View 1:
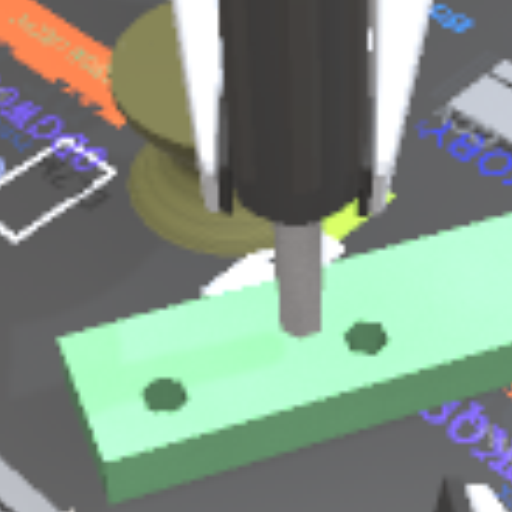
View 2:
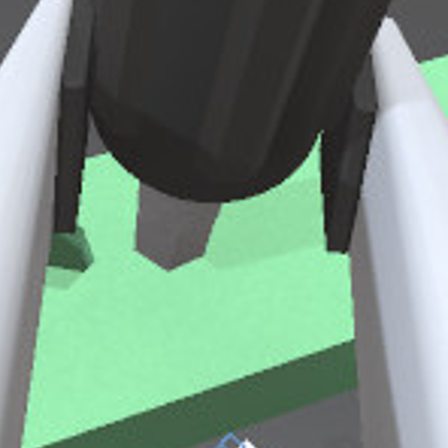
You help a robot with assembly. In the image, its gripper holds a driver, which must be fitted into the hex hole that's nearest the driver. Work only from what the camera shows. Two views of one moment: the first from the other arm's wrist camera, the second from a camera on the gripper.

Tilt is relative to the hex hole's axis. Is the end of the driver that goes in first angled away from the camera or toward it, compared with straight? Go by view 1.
toward

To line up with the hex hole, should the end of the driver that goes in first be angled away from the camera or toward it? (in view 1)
away

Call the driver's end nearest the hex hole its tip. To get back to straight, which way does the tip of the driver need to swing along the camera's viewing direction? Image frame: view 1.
Away from the camera

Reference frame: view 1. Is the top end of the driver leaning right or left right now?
Left

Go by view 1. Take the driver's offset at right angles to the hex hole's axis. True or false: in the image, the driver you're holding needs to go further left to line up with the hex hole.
False

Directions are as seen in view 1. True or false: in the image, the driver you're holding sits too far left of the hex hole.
True

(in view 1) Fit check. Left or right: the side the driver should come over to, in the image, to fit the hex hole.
Right

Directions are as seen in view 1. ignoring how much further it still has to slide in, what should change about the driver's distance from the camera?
make it farther

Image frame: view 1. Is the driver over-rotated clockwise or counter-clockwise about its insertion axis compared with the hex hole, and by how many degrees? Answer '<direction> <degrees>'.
clockwise 23

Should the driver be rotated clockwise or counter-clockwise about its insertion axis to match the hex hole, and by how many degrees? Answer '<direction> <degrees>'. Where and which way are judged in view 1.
counter-clockwise 23

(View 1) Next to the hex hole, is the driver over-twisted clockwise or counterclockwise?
clockwise
